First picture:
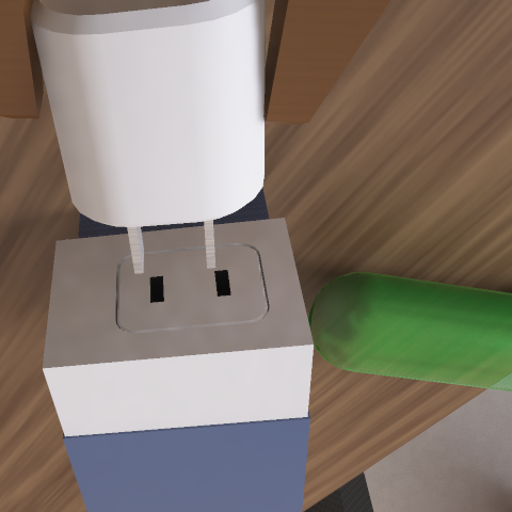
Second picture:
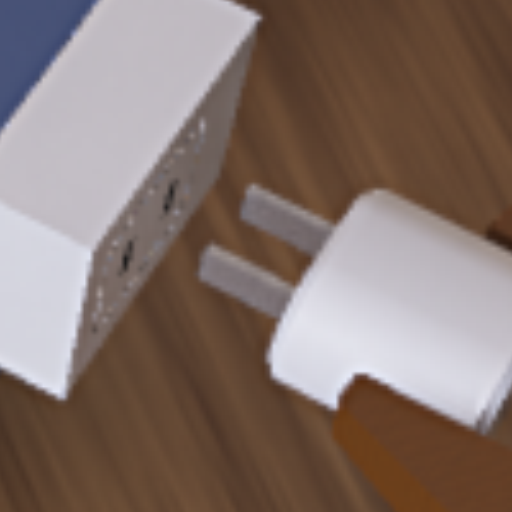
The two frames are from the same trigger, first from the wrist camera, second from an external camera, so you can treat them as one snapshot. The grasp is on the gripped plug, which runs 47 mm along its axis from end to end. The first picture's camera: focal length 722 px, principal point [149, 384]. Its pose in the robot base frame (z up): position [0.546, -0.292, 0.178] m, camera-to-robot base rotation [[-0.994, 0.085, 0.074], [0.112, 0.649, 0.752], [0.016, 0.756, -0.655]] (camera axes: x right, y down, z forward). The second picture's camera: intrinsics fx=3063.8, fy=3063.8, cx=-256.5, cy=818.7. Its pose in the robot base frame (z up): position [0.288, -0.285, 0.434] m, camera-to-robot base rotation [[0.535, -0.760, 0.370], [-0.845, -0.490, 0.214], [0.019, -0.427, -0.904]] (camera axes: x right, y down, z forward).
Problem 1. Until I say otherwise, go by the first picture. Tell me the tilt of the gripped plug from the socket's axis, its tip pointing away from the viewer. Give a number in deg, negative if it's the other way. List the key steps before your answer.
Tip at [175, 260]
30 mm back along its center line: [157, 101]
If it were straight, that would be at [157, 101]
The difference has a component of 0.0 px toward the viewer
At about 3.4 px/mm, that's 0.0 / 3.4 = 0.0 mm
Its tail end leans asin(0.0 / 30) = 0° that way
Answer: 0

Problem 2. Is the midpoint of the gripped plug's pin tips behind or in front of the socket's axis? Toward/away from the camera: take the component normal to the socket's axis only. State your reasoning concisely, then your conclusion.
The first picture: tip at [175, 260], socket at [189, 286]
The second picture: tip at [223, 229], socket at [148, 226]
Let g be the gap along the axis, d the offset away from the first picture's camera, and s the offset to the right in the first picture
s ≈ -2.2 mm
In the first picture it looks 4.7 mm out along the axis: 0.75 g + 0.66 d + 0.01 s = 4.7
In the second picture it looks 9.6 mm out along the axis: 0.98 g + 0.16 d - 0.11 s = 9.6
Solving: g = 10.3 mm, d = -4.5 mm
Answer: in front

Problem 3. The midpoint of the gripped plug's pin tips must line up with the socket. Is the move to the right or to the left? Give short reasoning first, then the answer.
Tip at [175, 260], socket at [189, 286]
Gap along the axis ≈ 10.3 mm
Pushed straight in, it lands at [179, 303]
Its miss has a component of 11.5 px to the left
Scale that way ≈ 5.25 px/mm
Offset = 11.5 / 5.25 = 2.2 mm
Answer: right

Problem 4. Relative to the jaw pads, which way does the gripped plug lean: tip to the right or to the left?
right
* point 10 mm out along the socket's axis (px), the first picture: [185, 244]
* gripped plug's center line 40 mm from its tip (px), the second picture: [476, 359]
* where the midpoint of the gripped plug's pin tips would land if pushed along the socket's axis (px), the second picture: [160, 197]
